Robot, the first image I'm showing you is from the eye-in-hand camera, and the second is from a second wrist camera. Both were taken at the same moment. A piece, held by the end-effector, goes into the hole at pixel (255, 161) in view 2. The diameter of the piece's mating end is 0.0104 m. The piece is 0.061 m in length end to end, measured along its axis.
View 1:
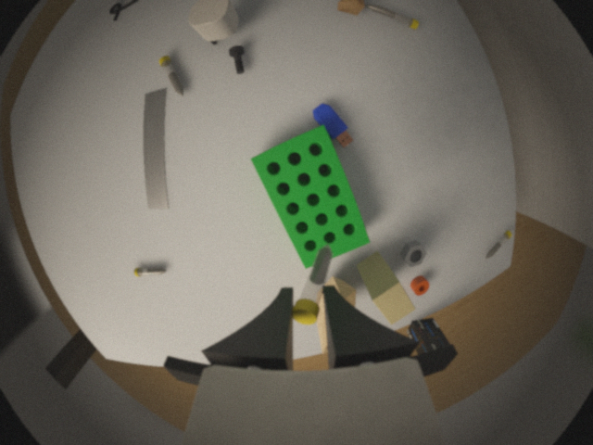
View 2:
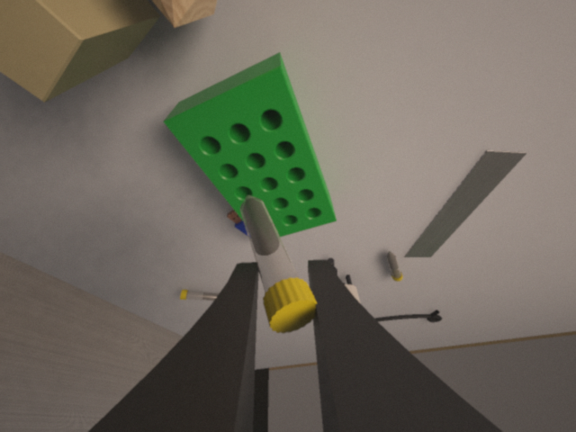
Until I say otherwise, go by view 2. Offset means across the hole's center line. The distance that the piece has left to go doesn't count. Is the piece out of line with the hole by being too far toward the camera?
Yes

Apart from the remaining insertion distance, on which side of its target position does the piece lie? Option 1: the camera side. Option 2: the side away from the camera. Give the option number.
1

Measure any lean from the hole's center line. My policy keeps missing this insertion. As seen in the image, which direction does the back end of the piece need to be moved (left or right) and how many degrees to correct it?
Left, 14 degrees

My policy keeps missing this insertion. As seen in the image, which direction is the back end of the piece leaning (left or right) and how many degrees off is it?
Right, 14 degrees

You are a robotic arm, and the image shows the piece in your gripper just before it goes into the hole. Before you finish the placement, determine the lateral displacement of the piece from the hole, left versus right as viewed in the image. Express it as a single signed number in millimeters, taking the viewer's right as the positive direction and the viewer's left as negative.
-1.4 mm

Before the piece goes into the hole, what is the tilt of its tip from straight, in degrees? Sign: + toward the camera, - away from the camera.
-14°
